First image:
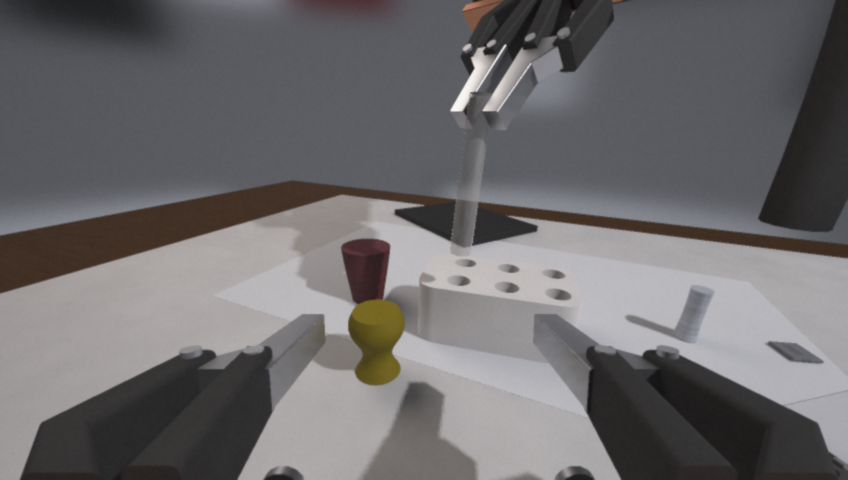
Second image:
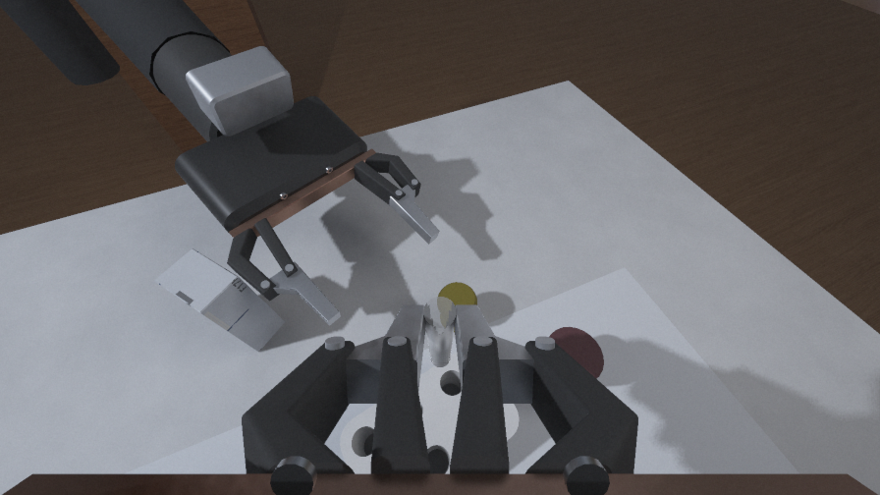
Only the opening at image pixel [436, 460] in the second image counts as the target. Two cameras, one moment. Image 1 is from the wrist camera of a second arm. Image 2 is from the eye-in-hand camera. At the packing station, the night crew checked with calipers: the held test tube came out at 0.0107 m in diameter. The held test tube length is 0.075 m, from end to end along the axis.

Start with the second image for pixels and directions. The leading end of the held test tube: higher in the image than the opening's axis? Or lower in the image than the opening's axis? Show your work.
Tip at [440, 357], opening at [436, 460]
Gap along the axis ≈ 20.5 mm
Pushed straight in, it lands at [440, 367]
Its miss has a component of 92.9 px toward the top of the picture
Scale that way ≈ 2.05 px/mm
Offset = 92.9 / 2.05 = 45.3 mm
So: Higher
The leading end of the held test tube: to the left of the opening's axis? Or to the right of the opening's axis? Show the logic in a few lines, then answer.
Tip at [440, 357], opening at [436, 460]
Gap along the axis ≈ 20.5 mm
Pushed straight in, it lands at [440, 367]
Its miss has a component of 3.5 px to the right
Scale that way ≈ 1.86 px/mm
Offset = 3.5 / 1.86 = 1.9 mm
So: Right
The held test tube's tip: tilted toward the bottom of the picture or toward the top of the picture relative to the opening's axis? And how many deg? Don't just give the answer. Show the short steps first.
Tip at [440, 357]
50 mm back along its center line: [440, 332]
If it were straight, that would be at [440, 321]
The difference has a component of 10.7 px toward the bottom of the picture
At about 2.42 px/mm, that's 10.7 / 2.42 = 4.4 mm
Its top leans asin(4.4 / 50) = 5° that way, so its tip points toward the top of the picture
So: Up, 5°
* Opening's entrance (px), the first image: [508, 268]
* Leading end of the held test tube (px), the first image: [460, 253]
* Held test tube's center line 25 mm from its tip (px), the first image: [466, 205]
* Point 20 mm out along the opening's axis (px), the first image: [512, 237]
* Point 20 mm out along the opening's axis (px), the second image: [436, 459]
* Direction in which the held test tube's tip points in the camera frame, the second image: [0.00, 0.49, 0.87]
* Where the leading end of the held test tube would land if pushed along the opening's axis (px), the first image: [457, 289]
